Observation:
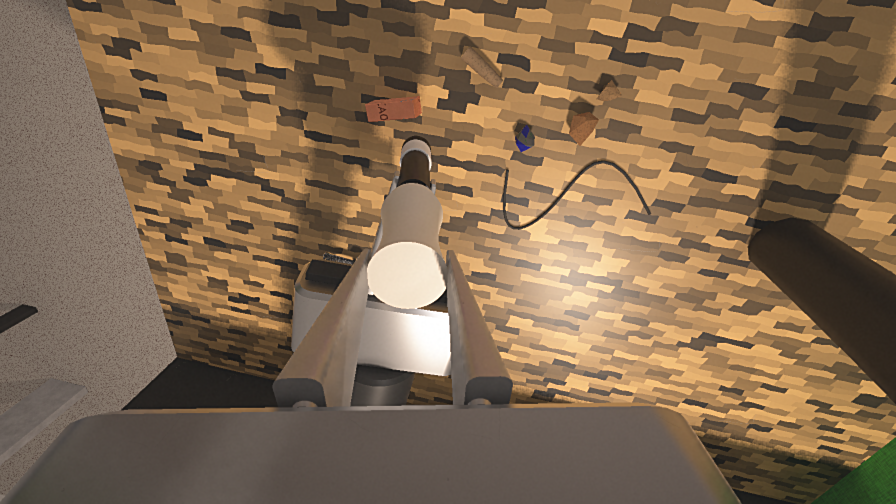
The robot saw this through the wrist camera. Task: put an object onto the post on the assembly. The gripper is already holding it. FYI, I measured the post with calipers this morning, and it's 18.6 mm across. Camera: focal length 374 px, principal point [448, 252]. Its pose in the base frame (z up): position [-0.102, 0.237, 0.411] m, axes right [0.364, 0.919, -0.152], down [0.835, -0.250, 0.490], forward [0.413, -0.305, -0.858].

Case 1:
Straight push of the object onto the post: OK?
Yes. It's lined up and straight, so slide it straight on.
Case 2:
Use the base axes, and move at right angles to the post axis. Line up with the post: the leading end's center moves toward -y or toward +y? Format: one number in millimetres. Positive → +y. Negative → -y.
0.0
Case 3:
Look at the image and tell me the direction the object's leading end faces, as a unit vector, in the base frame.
[-0.11, -0.17, -0.98]
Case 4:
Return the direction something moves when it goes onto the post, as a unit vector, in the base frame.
[-0.11, -0.17, -0.98]
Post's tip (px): [413, 195]
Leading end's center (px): [412, 207]
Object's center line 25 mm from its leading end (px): [411, 231]
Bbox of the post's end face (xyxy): [396, 179, 430, 210]
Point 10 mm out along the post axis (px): [412, 202]
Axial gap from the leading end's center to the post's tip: 16.2 mm
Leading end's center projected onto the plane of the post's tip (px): [413, 195]
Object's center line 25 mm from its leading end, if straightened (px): [411, 231]
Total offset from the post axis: 0.0 mm
